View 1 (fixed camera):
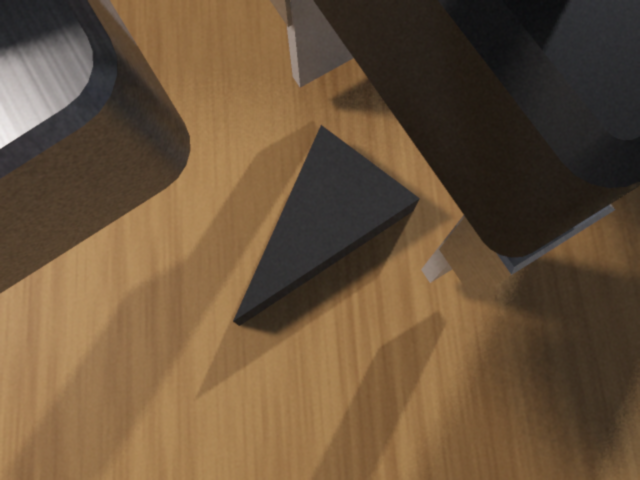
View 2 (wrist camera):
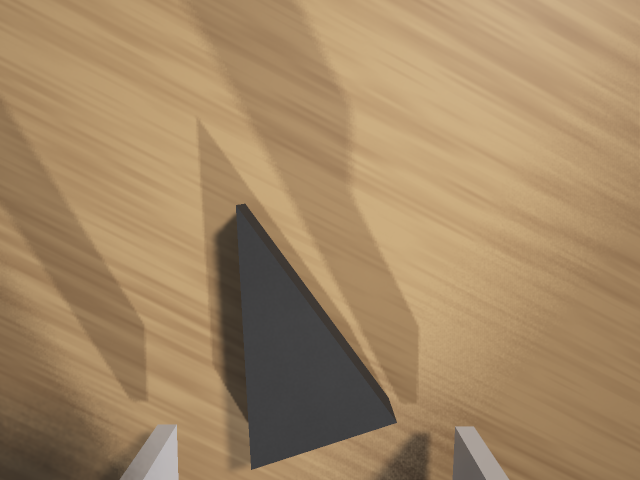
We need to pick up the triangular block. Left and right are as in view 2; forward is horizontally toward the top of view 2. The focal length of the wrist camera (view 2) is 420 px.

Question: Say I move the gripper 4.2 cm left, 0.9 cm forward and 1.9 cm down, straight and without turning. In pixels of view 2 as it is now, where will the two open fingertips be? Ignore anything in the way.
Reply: [62, 396] and [300, 398]

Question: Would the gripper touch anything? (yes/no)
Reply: yes
